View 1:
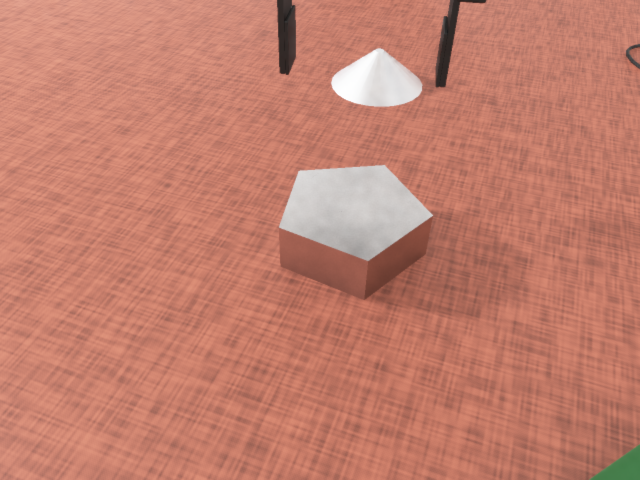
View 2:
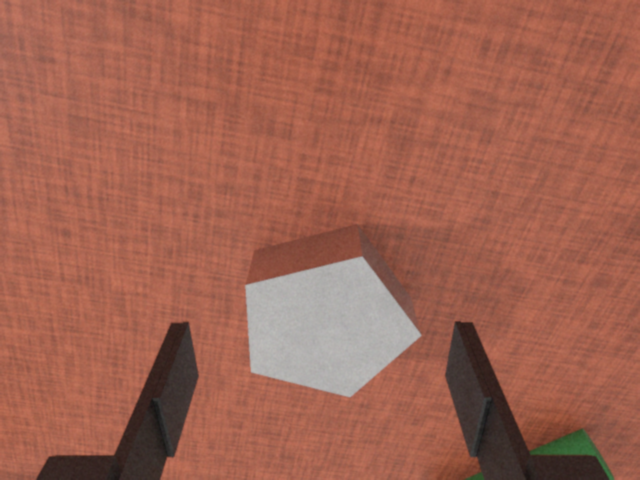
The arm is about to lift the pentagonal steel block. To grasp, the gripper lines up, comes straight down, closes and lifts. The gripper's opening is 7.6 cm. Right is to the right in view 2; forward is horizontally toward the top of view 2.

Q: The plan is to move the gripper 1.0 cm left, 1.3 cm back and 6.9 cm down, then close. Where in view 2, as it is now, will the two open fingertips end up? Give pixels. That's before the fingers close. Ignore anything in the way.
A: [213, 260] and [385, 260]

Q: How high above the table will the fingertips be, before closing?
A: 1.6 cm

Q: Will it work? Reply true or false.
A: false

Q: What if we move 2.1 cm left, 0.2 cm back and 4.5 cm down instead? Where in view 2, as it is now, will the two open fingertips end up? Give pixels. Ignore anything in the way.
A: [168, 272] and [366, 271]

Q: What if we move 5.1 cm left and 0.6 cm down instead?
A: [34, 336] and [279, 335]
